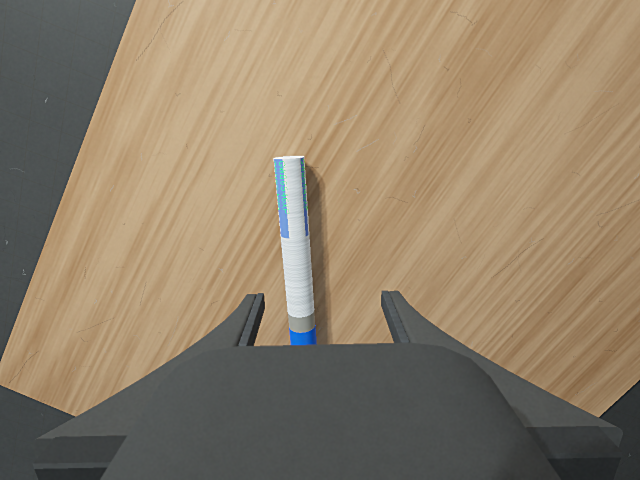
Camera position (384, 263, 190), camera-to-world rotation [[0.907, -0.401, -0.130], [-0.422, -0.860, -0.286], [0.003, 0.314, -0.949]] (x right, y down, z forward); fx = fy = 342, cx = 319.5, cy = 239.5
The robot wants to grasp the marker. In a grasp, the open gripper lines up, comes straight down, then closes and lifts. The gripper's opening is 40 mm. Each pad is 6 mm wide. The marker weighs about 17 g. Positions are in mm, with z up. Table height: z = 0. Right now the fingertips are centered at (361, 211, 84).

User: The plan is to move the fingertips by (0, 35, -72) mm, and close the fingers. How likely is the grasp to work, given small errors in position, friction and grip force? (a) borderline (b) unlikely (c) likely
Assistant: a
